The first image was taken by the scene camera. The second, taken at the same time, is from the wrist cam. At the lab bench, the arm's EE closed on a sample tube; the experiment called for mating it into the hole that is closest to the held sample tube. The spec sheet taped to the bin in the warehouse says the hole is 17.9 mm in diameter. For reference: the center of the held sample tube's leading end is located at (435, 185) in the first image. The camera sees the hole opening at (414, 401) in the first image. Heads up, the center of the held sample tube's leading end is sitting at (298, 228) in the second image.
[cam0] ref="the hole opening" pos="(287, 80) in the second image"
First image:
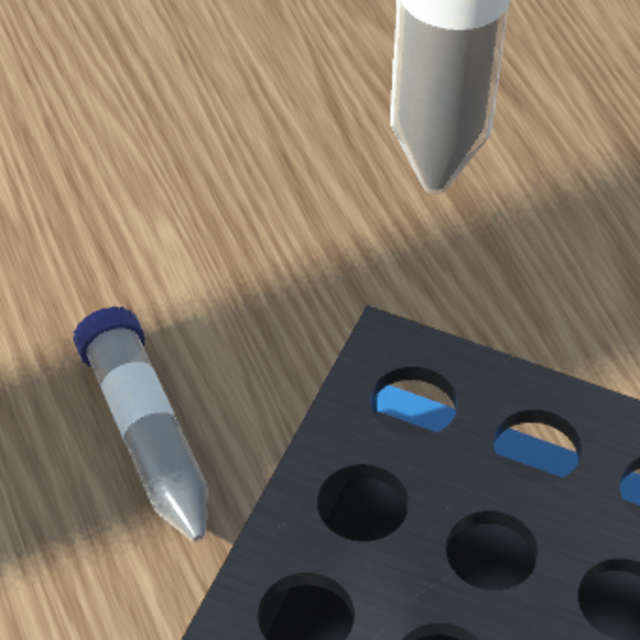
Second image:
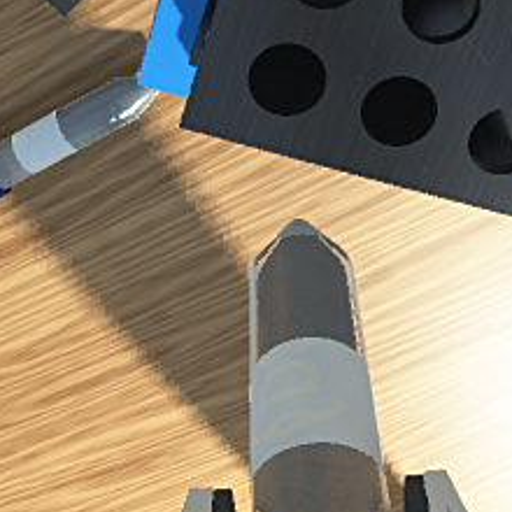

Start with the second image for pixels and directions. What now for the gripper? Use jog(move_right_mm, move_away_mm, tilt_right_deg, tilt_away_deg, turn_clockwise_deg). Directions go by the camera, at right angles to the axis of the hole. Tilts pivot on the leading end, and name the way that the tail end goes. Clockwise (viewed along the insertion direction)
jog(-0.2, -0.1, 0, 0, 0)
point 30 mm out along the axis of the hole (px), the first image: (423, 307)
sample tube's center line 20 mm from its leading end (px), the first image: (443, 98)
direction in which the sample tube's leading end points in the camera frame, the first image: [-0.09, 0.57, 0.82]
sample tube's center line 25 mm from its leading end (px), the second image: (305, 315)
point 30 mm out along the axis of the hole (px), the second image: (291, 141)
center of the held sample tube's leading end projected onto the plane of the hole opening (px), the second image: (287, 80)
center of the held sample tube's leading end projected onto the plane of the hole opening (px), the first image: (413, 401)
